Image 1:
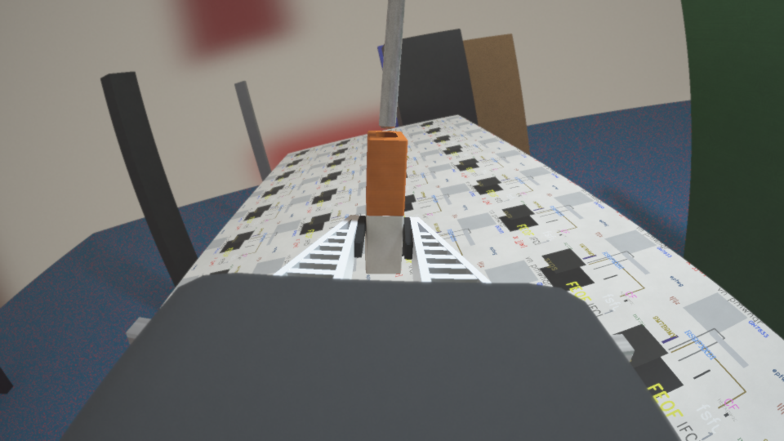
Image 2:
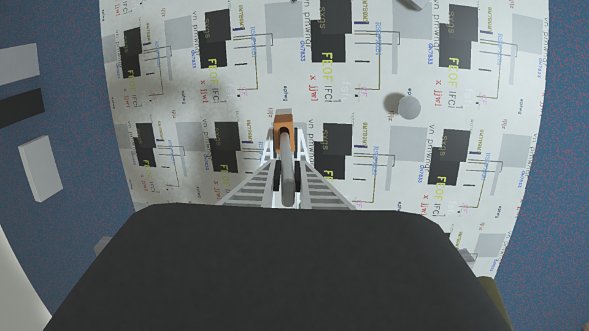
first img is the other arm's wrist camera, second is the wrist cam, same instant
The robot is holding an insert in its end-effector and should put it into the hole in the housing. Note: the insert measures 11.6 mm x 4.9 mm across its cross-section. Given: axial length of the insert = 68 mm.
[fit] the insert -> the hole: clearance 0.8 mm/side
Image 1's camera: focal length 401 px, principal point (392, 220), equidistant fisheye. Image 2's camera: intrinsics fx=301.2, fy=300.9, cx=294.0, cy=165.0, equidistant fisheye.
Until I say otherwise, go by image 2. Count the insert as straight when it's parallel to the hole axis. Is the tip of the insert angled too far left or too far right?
Too far left

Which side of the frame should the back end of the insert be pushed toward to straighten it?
Left

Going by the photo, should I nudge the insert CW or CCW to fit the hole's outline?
Nudge it 6° CCW.

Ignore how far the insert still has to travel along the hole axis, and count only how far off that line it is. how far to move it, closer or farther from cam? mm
closer, 1.7 mm

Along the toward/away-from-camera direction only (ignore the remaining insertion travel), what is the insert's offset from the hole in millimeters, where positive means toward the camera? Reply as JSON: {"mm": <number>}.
{"mm": -1.7}

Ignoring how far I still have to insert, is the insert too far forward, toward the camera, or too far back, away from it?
It's too far back.
